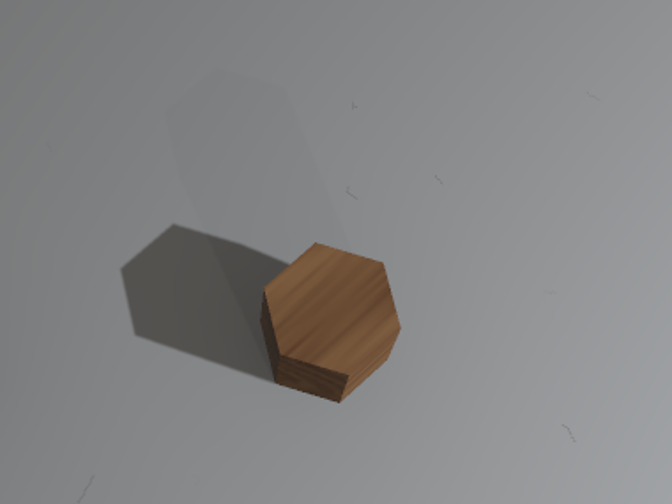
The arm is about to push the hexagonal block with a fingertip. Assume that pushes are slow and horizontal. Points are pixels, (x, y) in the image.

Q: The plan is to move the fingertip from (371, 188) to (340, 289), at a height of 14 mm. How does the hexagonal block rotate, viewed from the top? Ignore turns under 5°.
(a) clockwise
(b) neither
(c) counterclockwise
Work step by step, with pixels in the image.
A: In the image, it goes mostly down.
The center of mass is at (327, 324).
The push's line passes through the center of mass.
Pushing down, through the center of mass, slides it with almost no turn.
Answer: b
